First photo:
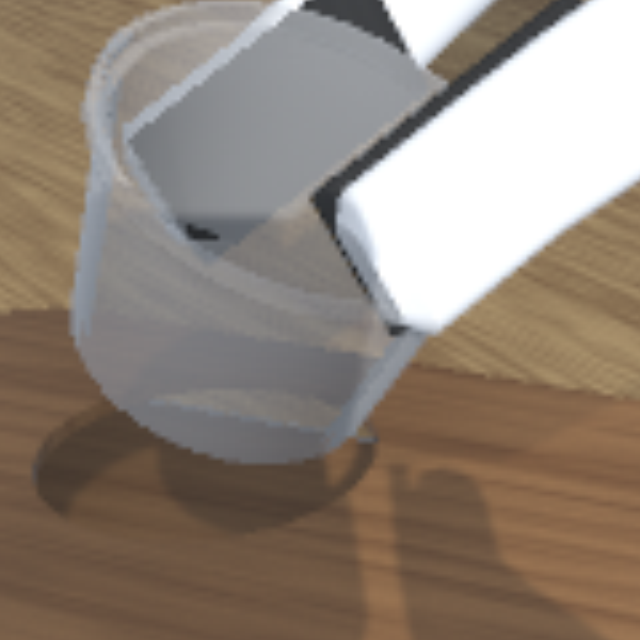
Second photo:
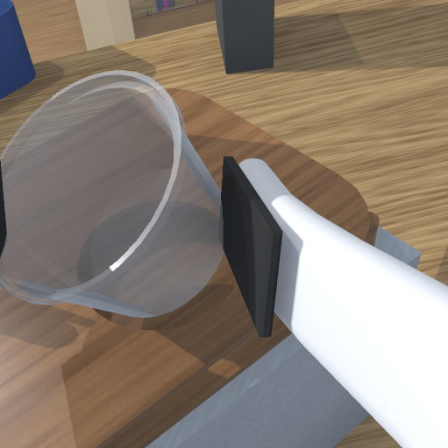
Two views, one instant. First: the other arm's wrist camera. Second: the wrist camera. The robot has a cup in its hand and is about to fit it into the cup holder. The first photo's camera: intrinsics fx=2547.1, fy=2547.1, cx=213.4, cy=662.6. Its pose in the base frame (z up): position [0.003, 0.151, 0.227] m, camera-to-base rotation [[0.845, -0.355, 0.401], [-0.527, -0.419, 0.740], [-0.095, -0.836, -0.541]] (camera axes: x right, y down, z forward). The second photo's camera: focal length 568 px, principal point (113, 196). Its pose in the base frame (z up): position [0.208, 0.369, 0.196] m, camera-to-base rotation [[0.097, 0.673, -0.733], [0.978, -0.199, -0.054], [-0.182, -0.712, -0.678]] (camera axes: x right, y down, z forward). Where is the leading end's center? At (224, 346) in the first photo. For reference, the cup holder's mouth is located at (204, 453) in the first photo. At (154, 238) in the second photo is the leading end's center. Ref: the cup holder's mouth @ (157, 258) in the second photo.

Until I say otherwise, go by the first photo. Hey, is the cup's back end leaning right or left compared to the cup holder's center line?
Right
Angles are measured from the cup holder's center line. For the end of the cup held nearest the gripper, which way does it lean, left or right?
right
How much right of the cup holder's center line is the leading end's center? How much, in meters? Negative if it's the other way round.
0.0034
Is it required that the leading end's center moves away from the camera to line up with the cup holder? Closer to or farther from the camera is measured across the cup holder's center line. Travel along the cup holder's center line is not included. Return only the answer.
No
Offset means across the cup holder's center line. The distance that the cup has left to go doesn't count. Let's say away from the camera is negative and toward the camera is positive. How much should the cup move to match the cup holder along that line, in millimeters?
+2.3 mm
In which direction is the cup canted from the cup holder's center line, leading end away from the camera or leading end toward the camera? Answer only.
Away
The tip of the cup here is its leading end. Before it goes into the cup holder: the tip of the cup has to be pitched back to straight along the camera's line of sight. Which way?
Toward the lens
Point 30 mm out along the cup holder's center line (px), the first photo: (176, 198)
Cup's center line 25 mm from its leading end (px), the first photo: (296, 172)
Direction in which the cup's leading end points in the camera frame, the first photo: [-0.29, 0.61, 0.74]
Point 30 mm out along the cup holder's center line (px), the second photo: (137, 161)
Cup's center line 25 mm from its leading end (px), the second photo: (81, 186)
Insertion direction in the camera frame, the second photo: [0.18, 0.71, 0.68]
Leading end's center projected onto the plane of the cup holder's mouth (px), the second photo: (161, 272)
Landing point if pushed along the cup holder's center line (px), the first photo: (233, 440)
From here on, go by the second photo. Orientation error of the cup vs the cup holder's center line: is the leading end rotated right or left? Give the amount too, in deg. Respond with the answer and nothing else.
Right, 26 deg
